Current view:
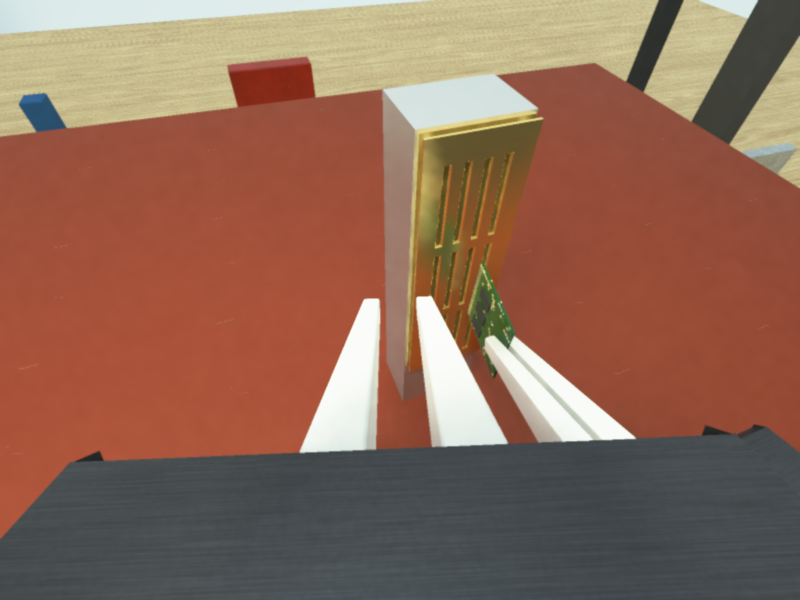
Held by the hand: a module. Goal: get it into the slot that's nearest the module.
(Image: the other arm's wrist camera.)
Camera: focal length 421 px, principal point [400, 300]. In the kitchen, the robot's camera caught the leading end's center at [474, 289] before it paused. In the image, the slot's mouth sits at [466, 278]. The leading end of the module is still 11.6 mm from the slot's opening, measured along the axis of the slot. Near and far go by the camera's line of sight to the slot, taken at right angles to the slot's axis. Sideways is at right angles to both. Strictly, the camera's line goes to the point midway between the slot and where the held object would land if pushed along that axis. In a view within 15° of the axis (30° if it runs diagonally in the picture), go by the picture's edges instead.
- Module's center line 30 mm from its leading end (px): [490, 327]
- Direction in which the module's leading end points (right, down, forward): [-0.21, -0.78, 0.59]
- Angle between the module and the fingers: 18 degrees
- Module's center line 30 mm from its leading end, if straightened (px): [498, 324]
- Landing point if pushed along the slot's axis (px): [466, 276]

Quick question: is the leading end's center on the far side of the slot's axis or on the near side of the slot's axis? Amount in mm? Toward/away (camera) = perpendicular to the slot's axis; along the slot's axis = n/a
Near side, 1.1 mm

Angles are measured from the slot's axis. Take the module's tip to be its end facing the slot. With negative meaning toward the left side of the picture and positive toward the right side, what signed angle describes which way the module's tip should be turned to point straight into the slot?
-9°

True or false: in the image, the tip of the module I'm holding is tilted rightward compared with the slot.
True
